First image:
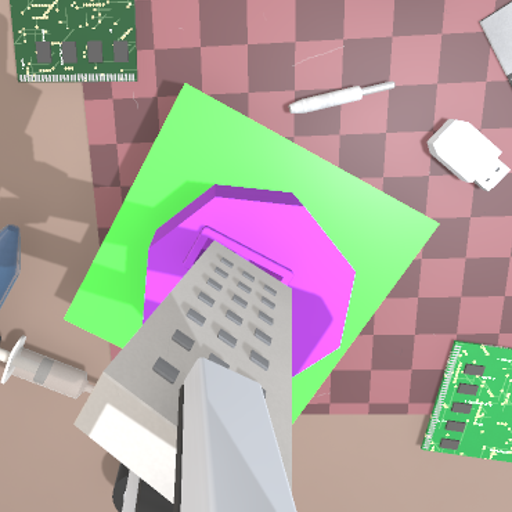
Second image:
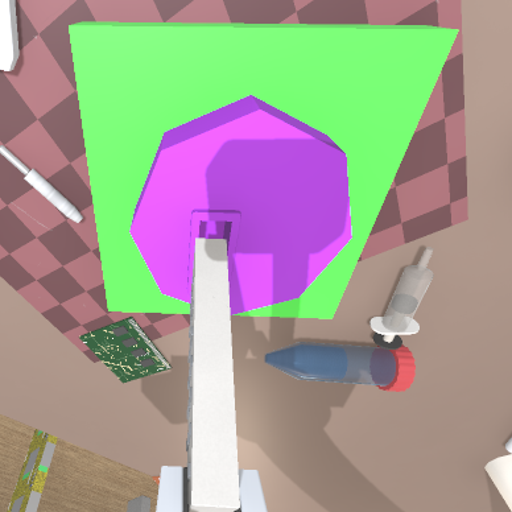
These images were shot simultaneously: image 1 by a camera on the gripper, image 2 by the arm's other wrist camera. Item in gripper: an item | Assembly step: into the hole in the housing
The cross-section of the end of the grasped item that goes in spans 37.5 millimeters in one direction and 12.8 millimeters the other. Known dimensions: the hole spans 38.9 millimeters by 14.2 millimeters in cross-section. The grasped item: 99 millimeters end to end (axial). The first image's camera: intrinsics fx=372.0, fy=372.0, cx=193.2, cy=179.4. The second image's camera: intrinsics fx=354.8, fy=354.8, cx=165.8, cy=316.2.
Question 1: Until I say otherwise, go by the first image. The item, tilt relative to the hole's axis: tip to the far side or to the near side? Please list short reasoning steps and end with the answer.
Tip at [244, 275]
50 mm back along its center line: [224, 330]
If it were straight, that would be at [259, 354]
The difference has a component of 24.6 px to the near side
At about 2.99 px/mm, that's 24.6 / 2.99 = 8.2 mm
Its tail end leans asin(8.2 / 50) = 9° that way, so its tip points to the far side
Final answer: far side
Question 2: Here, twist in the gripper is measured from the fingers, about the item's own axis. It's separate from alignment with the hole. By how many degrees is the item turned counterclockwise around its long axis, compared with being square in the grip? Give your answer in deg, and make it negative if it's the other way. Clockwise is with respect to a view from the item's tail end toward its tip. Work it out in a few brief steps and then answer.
Across its tip, its midline runs from [207, 251] to [283, 300]
Square in the fingers, that would run from [207, 251] to [283, 300]
So it's rolled about 0°
Final answer: 0
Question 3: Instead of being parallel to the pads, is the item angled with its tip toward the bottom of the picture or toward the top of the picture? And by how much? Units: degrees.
down, 1 deg
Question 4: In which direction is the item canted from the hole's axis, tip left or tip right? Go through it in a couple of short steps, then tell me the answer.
Tip at [244, 275]
50 mm back along its center line: [224, 330]
If it were straight, that would be at [259, 354]
The difference has a component of 30.9 px left
At about 3.38 px/mm, that's 30.9 / 3.38 = 9.1 mm
Its tail end leans asin(9.1 / 50) = 10° that way, so its tip points right
Final answer: right
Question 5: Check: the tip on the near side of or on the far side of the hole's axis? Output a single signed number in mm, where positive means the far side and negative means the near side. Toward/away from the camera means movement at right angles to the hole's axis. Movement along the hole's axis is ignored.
-1.7
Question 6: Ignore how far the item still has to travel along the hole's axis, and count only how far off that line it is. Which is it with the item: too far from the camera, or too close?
Too close to the camera, 1.7 mm.
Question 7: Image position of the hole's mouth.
[238, 270]
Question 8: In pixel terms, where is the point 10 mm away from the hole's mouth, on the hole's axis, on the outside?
[240, 280]
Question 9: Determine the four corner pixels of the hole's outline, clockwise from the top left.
[208, 237], [283, 277], [267, 302], [193, 263]
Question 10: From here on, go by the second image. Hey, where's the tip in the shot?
[206, 268]
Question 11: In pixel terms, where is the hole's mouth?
[211, 258]
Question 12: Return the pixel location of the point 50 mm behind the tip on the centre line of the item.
[207, 367]
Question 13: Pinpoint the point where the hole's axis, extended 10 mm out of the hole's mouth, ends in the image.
[213, 270]
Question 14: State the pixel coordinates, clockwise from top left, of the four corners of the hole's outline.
[199, 220], [232, 221], [222, 290], [194, 289]
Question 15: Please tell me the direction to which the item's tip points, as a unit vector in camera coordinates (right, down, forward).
[0.06, -0.83, 0.55]
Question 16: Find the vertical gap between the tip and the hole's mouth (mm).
9.4 mm
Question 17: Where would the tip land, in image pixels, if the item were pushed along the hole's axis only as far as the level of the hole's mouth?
[206, 256]
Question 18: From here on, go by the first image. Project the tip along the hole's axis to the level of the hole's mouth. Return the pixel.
[242, 266]
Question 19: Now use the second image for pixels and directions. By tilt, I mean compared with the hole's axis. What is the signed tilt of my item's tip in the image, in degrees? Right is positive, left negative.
3°
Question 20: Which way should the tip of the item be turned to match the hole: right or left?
Left
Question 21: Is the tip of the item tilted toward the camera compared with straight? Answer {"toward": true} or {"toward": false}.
{"toward": true}
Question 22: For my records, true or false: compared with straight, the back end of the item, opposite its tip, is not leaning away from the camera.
False
